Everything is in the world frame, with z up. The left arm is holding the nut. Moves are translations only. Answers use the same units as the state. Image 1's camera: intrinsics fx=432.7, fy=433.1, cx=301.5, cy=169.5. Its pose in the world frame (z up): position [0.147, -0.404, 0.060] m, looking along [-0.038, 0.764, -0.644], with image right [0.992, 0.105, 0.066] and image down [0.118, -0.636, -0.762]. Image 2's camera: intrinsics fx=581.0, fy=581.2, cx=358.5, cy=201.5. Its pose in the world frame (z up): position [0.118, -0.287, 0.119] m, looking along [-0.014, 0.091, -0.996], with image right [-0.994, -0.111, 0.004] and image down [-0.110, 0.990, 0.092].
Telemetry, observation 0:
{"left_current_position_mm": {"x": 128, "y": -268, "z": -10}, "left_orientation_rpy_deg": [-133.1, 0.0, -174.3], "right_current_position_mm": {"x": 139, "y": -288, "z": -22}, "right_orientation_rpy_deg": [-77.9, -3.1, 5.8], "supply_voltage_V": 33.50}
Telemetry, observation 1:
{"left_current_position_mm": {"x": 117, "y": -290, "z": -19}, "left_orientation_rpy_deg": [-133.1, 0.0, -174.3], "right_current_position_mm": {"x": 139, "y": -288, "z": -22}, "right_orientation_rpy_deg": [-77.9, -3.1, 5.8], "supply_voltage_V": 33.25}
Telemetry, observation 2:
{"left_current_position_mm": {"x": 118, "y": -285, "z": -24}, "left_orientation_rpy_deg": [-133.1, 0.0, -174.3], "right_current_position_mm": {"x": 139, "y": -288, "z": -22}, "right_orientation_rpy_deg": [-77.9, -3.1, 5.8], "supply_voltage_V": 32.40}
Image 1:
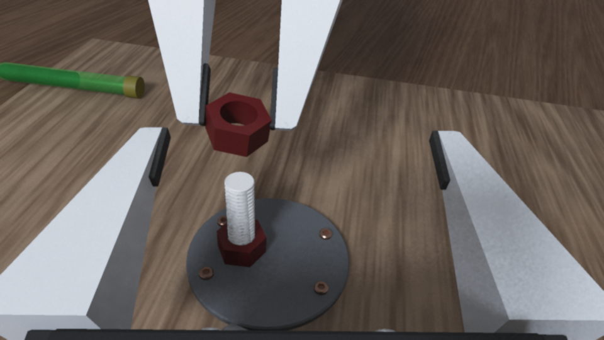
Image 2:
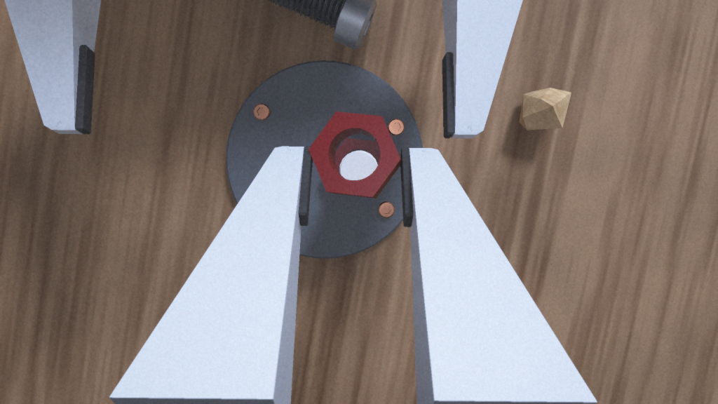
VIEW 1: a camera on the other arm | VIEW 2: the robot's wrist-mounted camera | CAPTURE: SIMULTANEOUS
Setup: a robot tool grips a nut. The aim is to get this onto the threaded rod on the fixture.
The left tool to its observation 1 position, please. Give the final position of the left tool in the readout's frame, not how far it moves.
{"x": 117, "y": -290, "z": -19}

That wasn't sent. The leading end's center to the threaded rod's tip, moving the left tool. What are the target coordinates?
{"x": 117, "y": -281, "z": -49}

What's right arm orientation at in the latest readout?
[-77.9, -3.1, 5.8]

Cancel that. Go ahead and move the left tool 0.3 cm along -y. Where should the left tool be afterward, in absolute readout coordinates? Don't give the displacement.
{"x": 118, "y": -288, "z": -24}
